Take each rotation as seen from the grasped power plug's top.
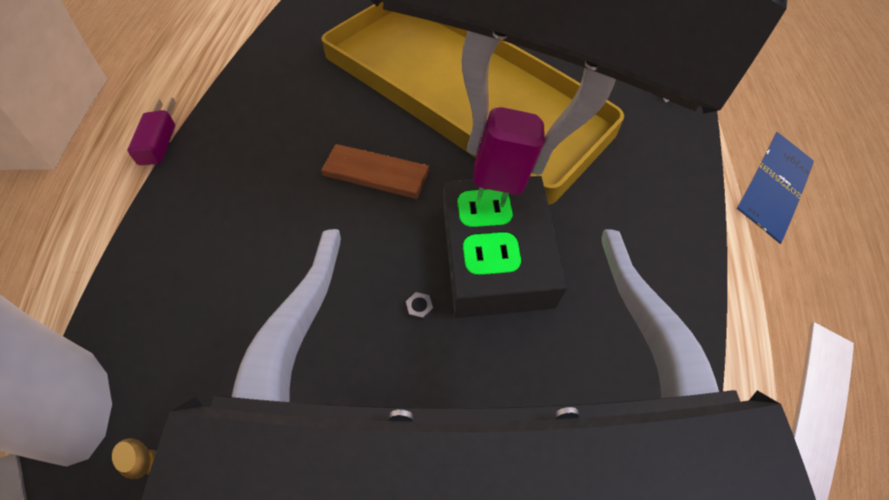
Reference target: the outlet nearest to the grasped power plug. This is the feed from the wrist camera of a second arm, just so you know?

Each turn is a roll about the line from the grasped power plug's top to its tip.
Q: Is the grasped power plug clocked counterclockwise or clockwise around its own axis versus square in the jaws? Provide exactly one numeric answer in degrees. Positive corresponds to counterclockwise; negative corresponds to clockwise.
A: +10
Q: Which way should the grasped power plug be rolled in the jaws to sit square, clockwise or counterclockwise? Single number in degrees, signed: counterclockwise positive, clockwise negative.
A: -10
